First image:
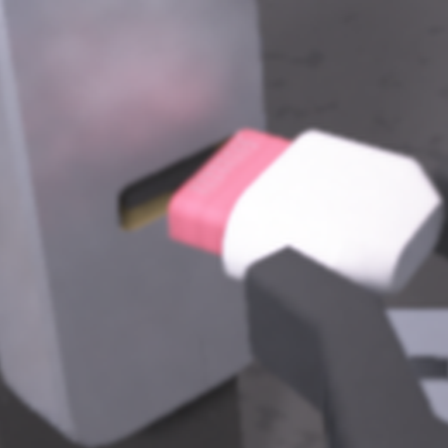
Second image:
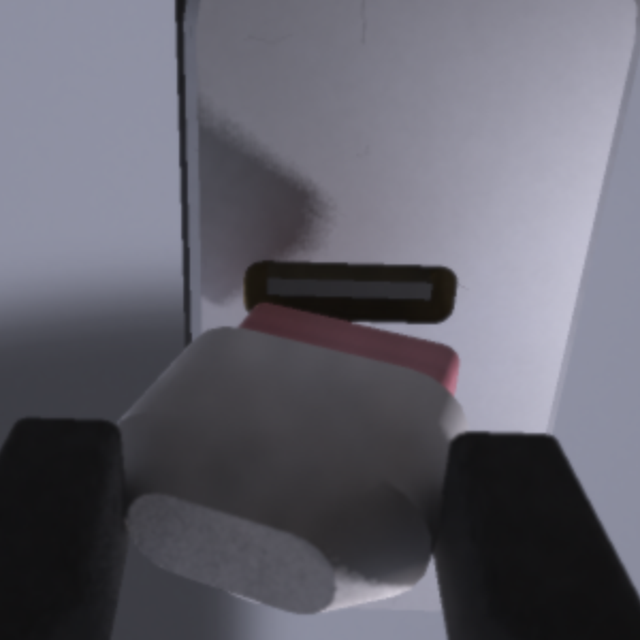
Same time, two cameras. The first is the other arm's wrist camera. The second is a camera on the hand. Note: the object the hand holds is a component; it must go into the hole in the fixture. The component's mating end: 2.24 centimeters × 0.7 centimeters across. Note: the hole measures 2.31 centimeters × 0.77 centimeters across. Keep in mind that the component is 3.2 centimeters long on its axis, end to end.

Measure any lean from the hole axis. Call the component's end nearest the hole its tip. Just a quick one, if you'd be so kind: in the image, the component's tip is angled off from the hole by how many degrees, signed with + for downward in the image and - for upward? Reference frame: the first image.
+10°
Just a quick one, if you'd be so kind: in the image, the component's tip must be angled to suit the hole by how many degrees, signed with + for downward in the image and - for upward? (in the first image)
-10°
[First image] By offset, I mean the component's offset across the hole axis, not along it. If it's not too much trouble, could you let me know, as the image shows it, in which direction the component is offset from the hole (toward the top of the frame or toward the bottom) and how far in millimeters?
Toward the top of the frame, 2 mm
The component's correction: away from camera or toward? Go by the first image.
Away from the camera.
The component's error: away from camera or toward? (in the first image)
Toward the camera.
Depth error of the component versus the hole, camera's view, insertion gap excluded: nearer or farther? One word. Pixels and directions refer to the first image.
nearer
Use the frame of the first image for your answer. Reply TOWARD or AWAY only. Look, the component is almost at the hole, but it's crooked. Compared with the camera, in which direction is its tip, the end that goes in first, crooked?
TOWARD
